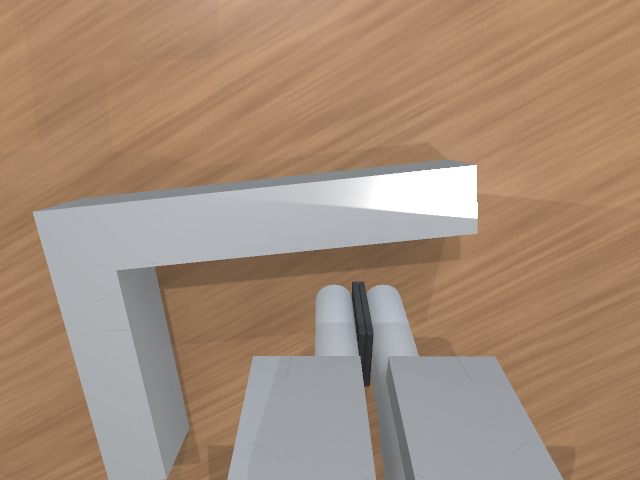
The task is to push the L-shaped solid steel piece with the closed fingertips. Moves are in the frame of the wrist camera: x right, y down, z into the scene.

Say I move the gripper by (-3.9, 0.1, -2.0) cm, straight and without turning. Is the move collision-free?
Yes.

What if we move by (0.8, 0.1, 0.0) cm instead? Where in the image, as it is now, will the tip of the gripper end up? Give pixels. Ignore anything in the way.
(387, 308)

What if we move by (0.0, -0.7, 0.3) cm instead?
(356, 276)
